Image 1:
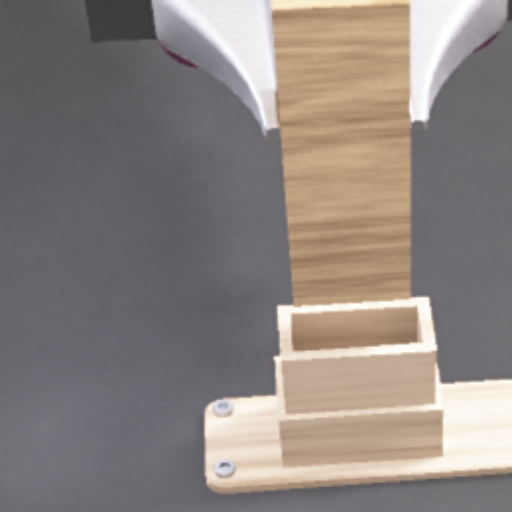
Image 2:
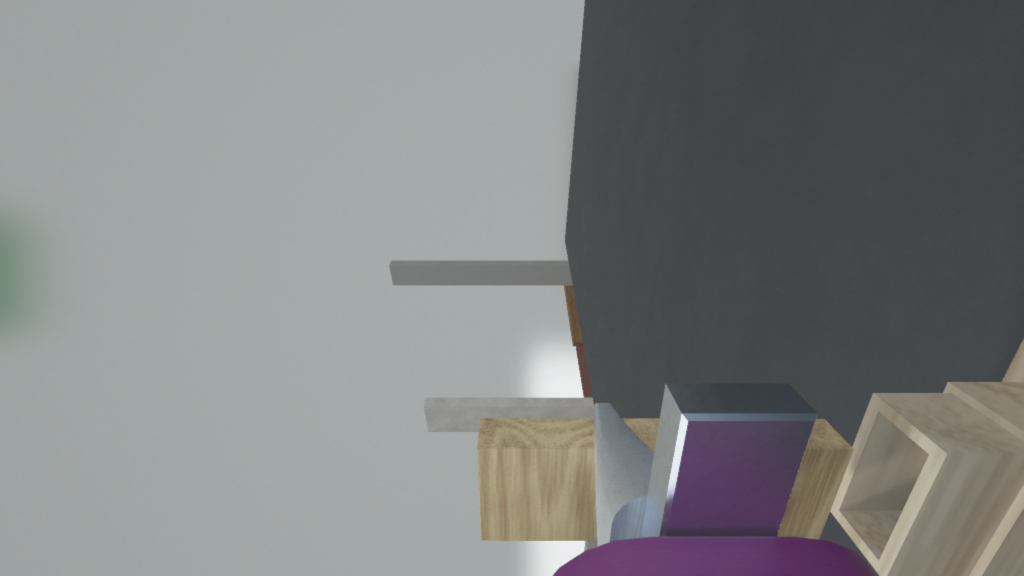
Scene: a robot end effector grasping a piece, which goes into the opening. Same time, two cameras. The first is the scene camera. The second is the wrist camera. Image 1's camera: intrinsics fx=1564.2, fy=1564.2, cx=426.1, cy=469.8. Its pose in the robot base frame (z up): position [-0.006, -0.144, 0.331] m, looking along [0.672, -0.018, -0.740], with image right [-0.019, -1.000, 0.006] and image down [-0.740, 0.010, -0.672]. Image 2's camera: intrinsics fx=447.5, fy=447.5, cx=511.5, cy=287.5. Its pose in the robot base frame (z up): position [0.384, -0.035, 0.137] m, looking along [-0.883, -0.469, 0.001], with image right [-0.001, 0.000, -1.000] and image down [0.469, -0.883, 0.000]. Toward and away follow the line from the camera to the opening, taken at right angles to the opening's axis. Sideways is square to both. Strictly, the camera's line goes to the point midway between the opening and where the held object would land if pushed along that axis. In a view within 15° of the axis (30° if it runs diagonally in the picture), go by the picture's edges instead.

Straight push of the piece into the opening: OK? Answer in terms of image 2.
Yes. It's lined up and straight, so push it straight in.
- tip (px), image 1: [351, 290]
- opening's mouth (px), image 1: [356, 328]
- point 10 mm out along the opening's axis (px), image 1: [355, 300]
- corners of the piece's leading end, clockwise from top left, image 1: [291, 280], [407, 273], [410, 300], [293, 307]
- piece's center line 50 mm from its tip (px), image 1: [345, 132]
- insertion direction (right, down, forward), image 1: [-0.01, 0.67, 0.74]
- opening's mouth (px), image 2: [878, 485]
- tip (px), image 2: [822, 480]
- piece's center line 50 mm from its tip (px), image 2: [626, 480]
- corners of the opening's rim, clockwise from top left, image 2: [878, 410], [929, 454], [878, 560], [838, 510]
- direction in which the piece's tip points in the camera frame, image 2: [1.00, 0.00, 0.00]
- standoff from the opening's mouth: 14.1 mm
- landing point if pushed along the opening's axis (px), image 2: [877, 480]
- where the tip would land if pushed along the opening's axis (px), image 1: [352, 330]
